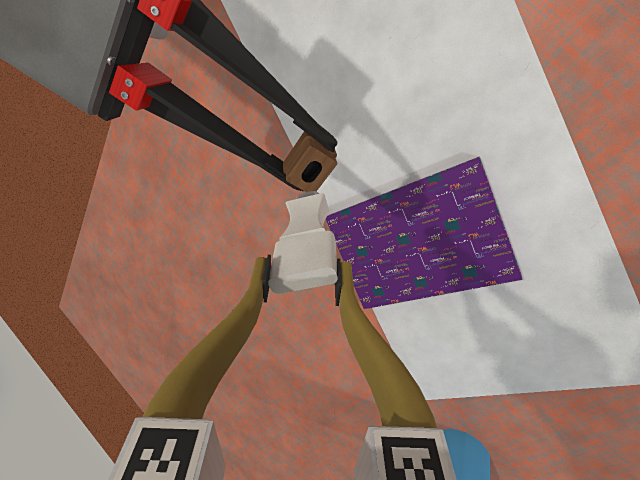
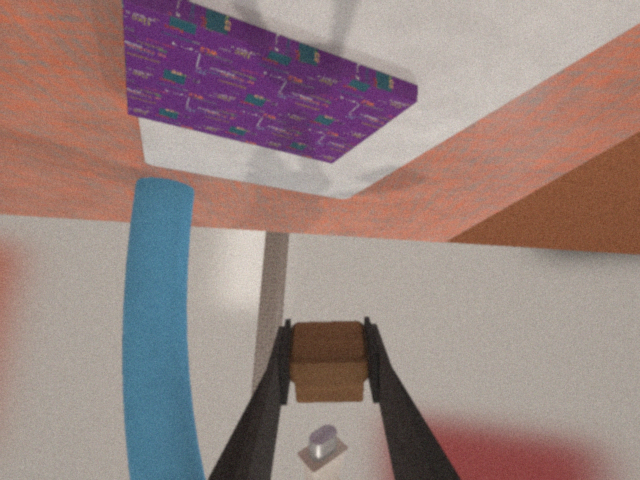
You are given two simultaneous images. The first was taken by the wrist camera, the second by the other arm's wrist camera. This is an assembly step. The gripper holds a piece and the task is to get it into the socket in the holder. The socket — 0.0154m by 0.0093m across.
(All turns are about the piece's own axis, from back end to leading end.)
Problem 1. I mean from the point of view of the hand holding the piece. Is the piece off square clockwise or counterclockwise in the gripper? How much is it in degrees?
18.9° counterclockwise

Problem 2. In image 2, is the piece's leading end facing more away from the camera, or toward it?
Toward

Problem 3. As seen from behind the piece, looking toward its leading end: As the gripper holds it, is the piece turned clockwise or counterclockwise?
Counterclockwise

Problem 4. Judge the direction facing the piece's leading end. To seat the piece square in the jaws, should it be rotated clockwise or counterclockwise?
Counterclockwise

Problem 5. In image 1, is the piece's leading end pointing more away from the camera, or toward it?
Away
